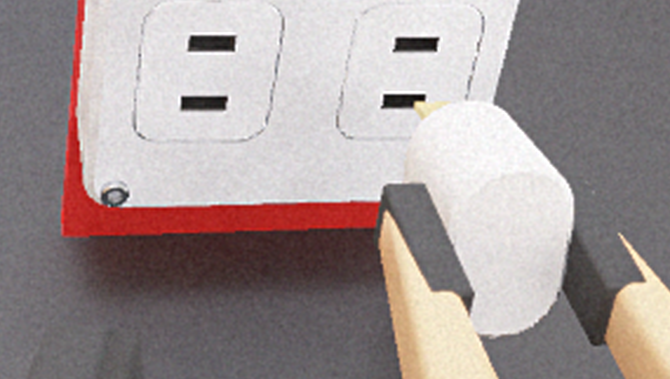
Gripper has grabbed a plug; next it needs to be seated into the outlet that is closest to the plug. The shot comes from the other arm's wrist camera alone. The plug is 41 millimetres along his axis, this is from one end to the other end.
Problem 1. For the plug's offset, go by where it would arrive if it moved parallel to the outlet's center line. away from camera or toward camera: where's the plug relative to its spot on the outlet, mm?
away from camera, 2.9 mm
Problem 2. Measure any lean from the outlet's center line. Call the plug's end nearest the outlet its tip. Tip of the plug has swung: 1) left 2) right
1
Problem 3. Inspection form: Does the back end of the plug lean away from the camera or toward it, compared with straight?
The back end leans 12° toward the camera.
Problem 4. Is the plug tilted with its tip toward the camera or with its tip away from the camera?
It's tilted 12° with its tip away from the camera.
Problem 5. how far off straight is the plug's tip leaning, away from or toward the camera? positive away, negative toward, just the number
+12°
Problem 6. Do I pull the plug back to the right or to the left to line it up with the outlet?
right
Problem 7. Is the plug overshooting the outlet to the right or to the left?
left
